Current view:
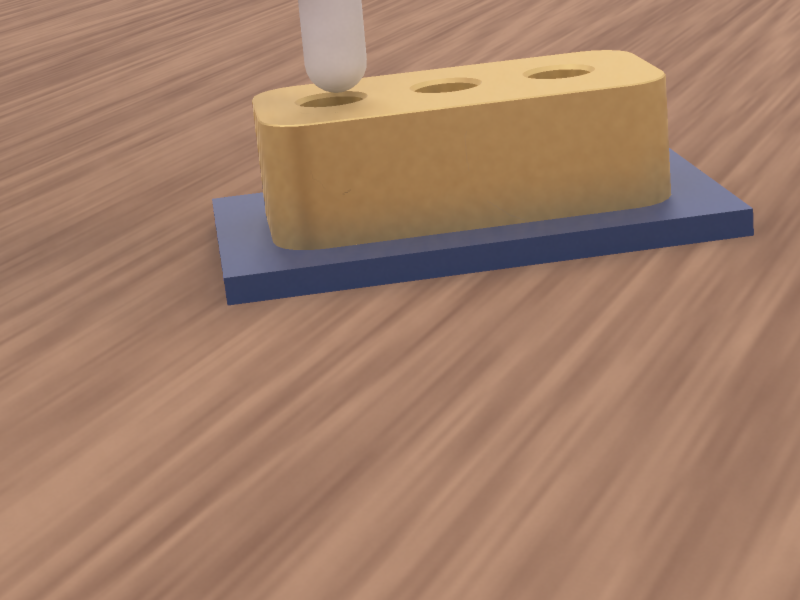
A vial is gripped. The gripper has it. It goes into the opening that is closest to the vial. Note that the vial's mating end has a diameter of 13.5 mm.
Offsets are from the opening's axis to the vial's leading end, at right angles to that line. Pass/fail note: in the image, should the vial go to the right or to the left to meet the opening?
To the left

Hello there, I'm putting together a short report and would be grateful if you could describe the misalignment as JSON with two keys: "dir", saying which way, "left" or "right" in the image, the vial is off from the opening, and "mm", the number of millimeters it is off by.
{"dir": "right", "mm": 2}
